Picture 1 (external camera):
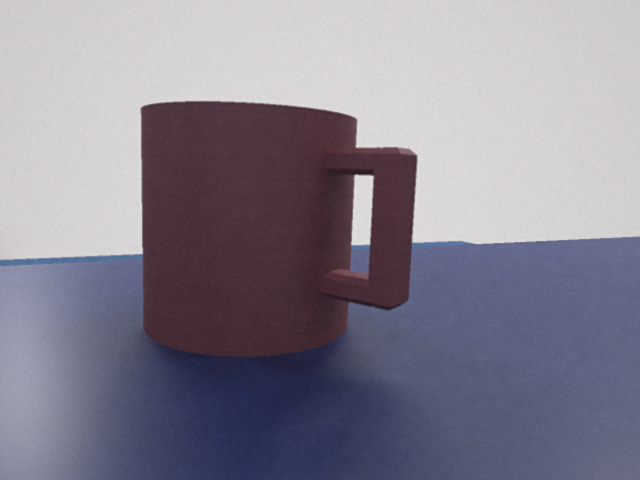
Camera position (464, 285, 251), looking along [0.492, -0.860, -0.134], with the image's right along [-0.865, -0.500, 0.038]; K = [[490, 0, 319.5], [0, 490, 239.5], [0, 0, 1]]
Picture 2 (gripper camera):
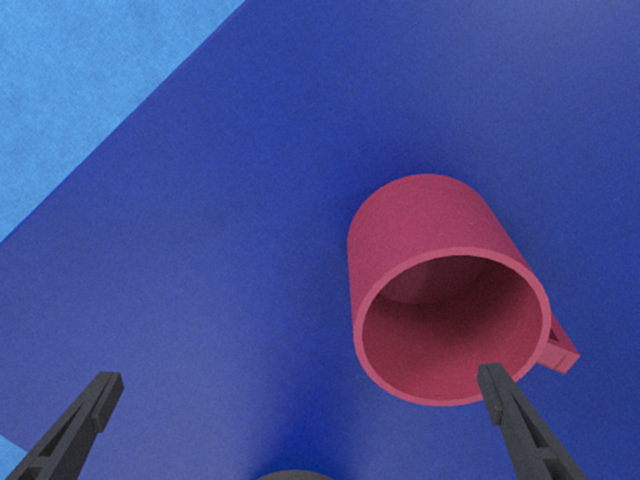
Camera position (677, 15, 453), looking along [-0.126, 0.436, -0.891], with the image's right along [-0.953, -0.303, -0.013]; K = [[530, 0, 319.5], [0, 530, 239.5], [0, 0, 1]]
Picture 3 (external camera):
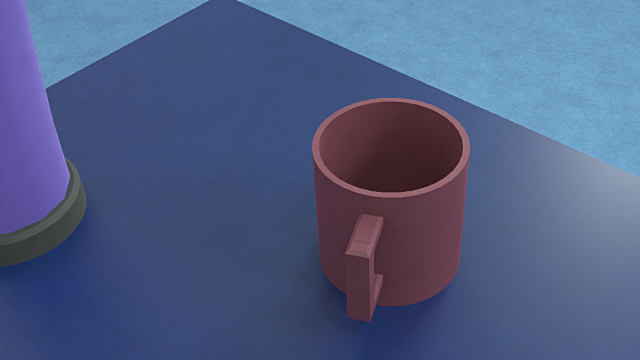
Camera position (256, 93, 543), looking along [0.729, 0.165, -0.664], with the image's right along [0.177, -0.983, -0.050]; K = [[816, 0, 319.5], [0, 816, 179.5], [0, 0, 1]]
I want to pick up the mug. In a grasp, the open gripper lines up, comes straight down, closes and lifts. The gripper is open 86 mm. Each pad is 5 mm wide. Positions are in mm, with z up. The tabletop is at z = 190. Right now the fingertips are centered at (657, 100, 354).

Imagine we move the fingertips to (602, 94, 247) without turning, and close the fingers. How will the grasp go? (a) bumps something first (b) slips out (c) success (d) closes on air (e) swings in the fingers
b
